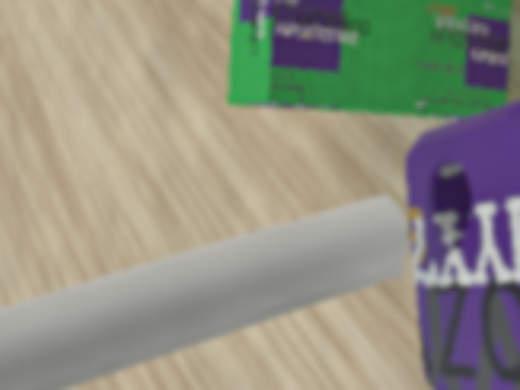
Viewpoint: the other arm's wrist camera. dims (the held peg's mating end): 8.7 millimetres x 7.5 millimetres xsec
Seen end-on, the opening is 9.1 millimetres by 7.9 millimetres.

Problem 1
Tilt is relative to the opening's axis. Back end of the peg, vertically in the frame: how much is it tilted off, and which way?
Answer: 11°, down
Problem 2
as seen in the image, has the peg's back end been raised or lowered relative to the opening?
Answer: it's been lowered.
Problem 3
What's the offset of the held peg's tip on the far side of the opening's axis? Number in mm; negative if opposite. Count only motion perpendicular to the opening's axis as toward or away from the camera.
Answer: 4.2
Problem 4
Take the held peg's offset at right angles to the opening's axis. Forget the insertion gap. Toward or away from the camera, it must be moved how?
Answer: Toward the camera
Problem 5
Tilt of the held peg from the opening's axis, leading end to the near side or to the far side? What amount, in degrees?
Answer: Far side, 1°
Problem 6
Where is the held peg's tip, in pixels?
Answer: (391, 229)
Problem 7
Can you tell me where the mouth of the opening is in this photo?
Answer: (449, 201)
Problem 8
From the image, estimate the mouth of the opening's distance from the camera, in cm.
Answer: 9.7 cm
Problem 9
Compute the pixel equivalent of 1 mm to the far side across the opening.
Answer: 5.1
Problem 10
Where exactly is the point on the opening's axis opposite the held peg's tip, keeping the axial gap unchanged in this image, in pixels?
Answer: (409, 203)
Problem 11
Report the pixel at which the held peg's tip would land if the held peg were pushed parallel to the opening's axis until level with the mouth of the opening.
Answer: (429, 227)
